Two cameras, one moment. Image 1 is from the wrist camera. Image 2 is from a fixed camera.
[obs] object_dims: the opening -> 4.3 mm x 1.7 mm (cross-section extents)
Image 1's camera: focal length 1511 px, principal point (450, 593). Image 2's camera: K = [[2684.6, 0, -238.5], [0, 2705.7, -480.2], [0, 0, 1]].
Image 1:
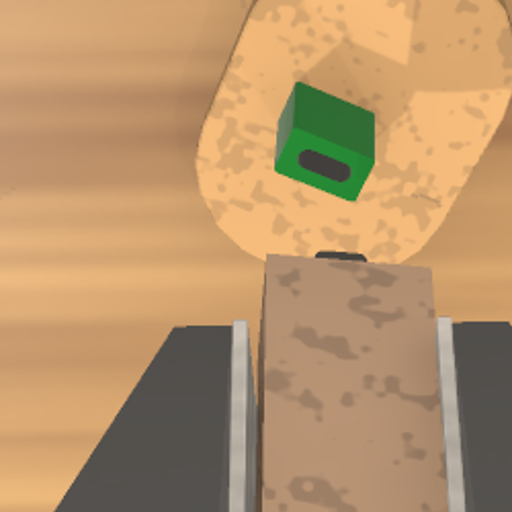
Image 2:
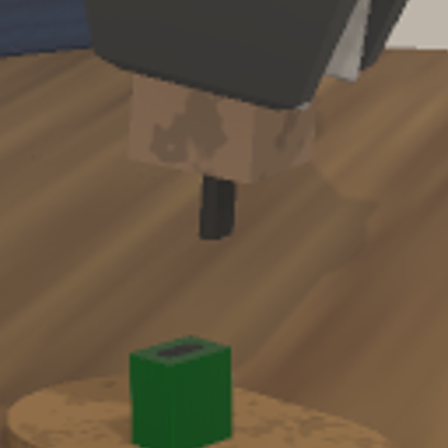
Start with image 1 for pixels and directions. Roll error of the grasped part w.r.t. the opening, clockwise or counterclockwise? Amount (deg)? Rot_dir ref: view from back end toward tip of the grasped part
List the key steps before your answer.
Across its tip, its midline runs from (313, 256) to (367, 261)
Matched to the opening, that would run from (315, 250) to (365, 267)
So it's rolled about 17° counterclockwise
So: Counterclockwise, 17°

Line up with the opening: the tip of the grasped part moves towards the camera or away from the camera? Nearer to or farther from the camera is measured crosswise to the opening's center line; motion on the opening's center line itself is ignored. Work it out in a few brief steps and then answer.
Image 1: tip at (340, 259), opening at (324, 165)
Image 2: tip at (215, 235), opening at (180, 350)
Let g be the gap along the axis, d the offset away from image 1's camera, and s the offset to the right in image 1
s ≈ 1.5 mm
In image 1 it looks 6.6 mm out along the axis: 0.55 g + 0.84 d - 0.01 s = 6.6
In image 2 it looks 8.1 mm out along the axis: 0.96 g - 0.1 d + 0.26 s = 8.1
Solving: g = 8.3 mm, d = 2.4 mm
So: Towards

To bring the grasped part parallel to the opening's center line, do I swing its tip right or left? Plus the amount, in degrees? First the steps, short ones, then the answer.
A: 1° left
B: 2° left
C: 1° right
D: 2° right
Tip at (340, 259)
20 mm back along its center line: (346, 462)
If it were straight, that would be at (335, 444)
The difference has a component of 11.1 px right
At about 15.2 px/mm, that's 11.1 / 15.2 = 0.7 mm
Its back end leans asin(0.7 / 20) = 2° that way, so its tip points left
So: D

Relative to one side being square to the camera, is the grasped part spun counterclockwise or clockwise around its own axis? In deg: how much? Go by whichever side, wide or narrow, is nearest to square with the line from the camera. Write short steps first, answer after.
Across its tip, its midline runs from (313, 256) to (367, 261)
Square to the camera, that would run from (313, 259) to (367, 258)
So it's rolled about 7° clockwise
So: Clockwise, 7°

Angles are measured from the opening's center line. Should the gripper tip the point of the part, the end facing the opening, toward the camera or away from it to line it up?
Away from it

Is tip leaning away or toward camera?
toward
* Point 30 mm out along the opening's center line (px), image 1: (313, 432)
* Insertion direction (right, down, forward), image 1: [-0.03, -0.75, 0.66]
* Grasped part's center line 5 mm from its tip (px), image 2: (220, 167)
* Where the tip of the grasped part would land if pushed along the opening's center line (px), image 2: (218, 349)
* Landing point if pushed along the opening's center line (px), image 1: (342, 194)
